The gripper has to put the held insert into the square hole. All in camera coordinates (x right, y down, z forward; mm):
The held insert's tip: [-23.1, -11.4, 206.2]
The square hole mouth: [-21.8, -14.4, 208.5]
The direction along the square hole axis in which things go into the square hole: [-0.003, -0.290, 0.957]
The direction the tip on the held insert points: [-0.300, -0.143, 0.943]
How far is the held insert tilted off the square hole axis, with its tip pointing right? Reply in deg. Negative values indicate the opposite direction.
-17
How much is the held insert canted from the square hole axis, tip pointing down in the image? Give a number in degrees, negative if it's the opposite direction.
+8
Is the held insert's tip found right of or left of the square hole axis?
left
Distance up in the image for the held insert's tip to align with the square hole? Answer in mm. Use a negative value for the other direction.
+2.1
